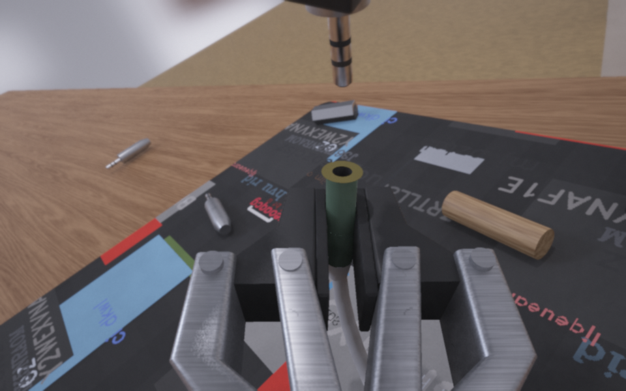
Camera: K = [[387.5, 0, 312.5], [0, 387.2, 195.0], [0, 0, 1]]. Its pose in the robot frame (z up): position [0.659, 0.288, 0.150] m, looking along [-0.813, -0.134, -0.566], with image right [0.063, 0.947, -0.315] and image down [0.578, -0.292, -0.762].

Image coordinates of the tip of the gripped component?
[343, 83]
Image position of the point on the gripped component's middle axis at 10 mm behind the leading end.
[339, 28]
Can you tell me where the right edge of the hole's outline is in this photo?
[352, 171]
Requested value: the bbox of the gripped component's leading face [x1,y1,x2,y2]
[336, 79, 350, 87]
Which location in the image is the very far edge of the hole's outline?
[342, 166]
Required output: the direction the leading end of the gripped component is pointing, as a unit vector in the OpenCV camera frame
[0.12, 0.66, 0.74]
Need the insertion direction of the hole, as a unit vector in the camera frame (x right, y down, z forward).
[0.01, 0.81, 0.58]
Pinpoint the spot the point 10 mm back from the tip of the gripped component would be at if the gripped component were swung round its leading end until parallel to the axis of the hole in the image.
[345, 23]
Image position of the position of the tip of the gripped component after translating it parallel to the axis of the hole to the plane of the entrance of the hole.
[339, 177]
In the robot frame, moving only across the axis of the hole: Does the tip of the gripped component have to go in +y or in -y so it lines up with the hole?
+y
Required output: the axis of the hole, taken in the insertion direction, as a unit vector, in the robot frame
[0.00, -0.31, -0.95]
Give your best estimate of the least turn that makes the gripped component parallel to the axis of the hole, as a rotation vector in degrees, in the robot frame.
[-7, -12, 4]
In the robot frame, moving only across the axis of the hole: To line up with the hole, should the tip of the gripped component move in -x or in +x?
-x
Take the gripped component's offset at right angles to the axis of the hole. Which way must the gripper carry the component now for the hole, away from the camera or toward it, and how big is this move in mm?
Away from the camera, 2.5 mm.
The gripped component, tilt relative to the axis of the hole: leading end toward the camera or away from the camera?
Away
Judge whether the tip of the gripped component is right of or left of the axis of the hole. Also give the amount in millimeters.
0.5 mm left
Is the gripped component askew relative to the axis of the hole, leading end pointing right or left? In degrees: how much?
5.1° right
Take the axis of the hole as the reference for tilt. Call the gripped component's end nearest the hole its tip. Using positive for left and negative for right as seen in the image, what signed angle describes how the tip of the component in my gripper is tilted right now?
-5.1°
